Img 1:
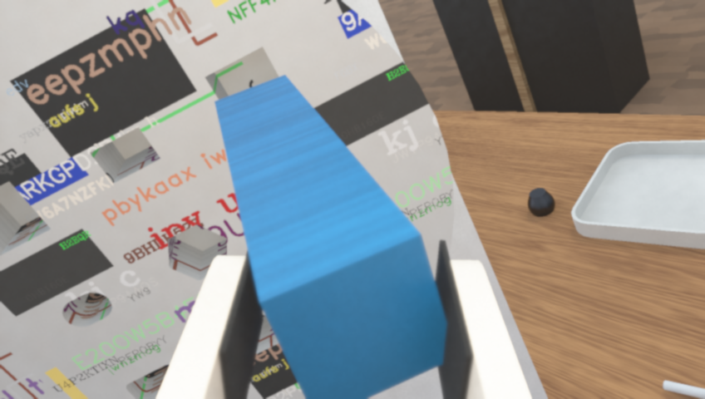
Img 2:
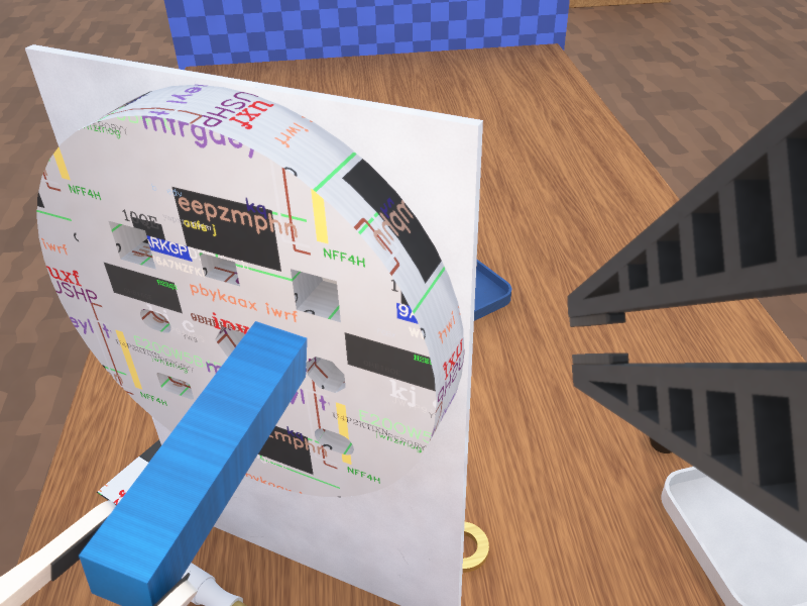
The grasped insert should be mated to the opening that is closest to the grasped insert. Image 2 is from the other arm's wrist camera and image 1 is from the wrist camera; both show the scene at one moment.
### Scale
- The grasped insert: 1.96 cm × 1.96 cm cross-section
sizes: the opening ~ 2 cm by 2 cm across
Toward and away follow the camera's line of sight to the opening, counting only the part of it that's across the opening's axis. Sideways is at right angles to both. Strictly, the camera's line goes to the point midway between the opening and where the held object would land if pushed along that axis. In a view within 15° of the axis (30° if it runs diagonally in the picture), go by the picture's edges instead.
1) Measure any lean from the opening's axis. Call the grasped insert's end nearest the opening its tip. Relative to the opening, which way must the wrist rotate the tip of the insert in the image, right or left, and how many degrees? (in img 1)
Right, 5.6 degrees

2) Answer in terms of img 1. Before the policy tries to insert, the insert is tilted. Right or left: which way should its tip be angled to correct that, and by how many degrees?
Right, 5.6 degrees

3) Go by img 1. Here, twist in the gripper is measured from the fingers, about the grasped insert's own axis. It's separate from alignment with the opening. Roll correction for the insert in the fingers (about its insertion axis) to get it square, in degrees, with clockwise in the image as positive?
18.7°

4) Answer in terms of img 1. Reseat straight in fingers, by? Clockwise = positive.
+18.7°

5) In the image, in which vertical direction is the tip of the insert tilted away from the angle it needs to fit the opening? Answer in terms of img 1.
Down

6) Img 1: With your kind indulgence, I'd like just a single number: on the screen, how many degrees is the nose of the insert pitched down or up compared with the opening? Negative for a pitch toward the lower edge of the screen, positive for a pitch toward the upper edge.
-2.3°

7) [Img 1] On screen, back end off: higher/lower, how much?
Higher, 2.3°

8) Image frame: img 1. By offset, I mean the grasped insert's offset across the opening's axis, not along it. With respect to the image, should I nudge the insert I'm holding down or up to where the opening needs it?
up

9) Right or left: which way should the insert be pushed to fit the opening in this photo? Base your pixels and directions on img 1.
It should be pushed to the left.

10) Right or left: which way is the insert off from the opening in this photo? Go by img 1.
It's off to the right.

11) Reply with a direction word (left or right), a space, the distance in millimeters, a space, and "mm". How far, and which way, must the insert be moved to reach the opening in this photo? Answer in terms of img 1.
left 3.1 mm

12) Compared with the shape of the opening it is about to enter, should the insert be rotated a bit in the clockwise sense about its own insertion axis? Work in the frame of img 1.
No

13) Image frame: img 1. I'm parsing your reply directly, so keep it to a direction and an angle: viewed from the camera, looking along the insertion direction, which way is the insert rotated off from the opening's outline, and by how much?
clockwise 8.4°

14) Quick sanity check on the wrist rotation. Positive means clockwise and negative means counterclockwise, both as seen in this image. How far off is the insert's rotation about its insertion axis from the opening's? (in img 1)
8.4°
